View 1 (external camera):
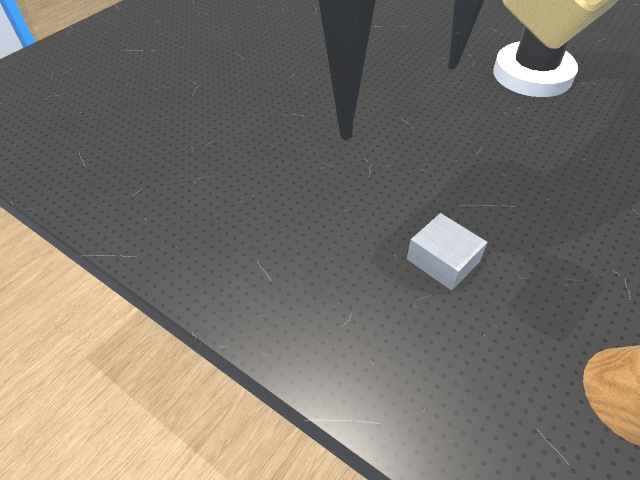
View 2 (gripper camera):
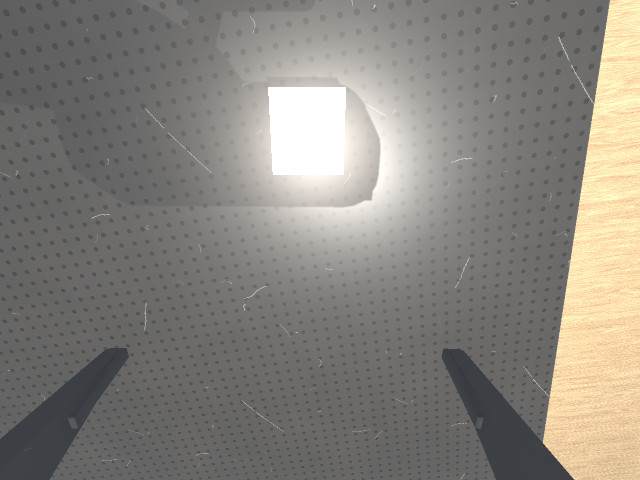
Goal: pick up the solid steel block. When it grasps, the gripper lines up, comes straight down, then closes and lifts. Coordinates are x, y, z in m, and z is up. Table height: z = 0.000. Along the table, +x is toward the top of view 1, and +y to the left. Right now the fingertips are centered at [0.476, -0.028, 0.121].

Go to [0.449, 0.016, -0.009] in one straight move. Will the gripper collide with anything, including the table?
Yes
